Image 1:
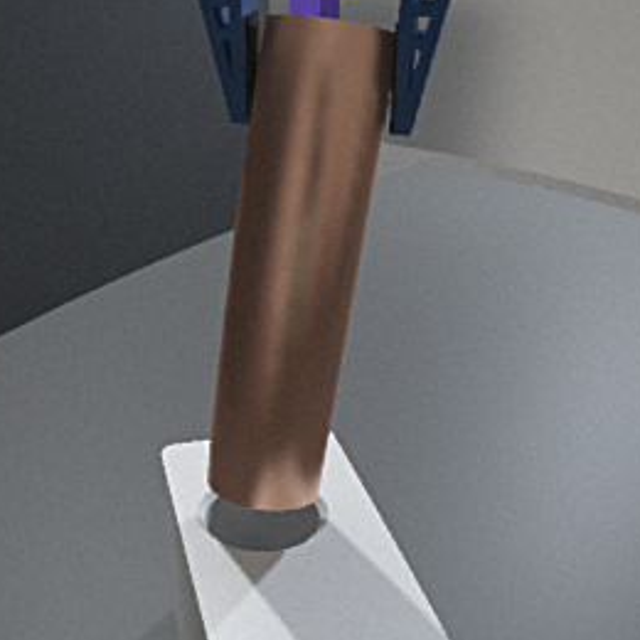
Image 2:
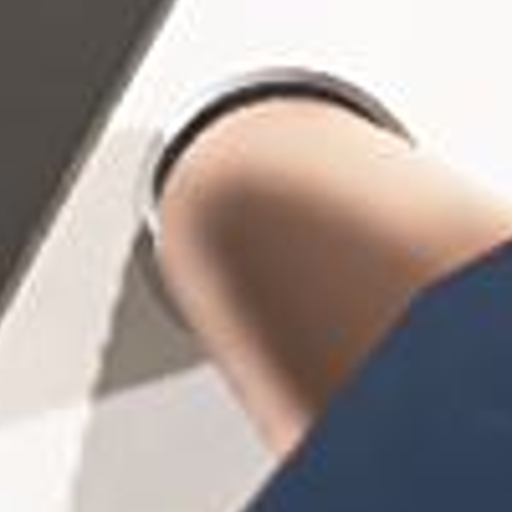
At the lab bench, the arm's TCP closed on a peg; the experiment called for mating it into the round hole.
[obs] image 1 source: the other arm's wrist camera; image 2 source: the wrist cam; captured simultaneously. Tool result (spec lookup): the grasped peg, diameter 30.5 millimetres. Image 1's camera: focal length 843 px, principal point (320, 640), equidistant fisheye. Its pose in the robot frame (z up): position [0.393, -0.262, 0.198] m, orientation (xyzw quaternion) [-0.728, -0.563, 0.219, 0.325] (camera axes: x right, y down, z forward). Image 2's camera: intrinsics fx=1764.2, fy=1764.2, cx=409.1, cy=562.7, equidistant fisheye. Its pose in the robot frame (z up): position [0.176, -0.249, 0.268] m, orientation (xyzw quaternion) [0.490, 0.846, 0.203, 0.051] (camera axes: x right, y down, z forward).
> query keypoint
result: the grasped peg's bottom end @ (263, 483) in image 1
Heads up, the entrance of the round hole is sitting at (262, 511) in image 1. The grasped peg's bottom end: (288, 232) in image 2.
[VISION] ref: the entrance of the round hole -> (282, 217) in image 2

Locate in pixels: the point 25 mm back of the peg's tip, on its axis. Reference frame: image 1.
(275, 396)
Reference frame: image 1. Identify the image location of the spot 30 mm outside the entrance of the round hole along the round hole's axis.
(263, 414)
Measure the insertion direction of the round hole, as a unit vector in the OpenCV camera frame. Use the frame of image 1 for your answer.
[-0.05, 0.72, 0.69]
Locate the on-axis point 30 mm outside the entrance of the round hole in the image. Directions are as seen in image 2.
(295, 278)
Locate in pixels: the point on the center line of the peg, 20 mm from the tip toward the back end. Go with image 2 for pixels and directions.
(330, 270)
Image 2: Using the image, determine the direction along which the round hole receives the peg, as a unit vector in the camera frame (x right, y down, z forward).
[-0.11, -0.39, 0.91]
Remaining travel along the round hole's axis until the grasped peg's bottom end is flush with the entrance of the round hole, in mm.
8.9 mm
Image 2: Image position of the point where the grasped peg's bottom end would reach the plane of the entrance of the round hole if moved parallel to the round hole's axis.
(284, 216)
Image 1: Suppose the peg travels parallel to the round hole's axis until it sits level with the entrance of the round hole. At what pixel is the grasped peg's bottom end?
(262, 510)
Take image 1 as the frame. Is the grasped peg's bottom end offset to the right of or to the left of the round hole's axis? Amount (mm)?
Right, 0.1 mm
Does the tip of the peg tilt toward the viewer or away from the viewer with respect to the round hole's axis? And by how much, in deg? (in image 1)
Toward, 7°
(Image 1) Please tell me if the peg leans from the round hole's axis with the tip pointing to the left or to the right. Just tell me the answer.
Left
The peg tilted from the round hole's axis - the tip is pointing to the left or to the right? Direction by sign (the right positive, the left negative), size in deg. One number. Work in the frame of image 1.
-7
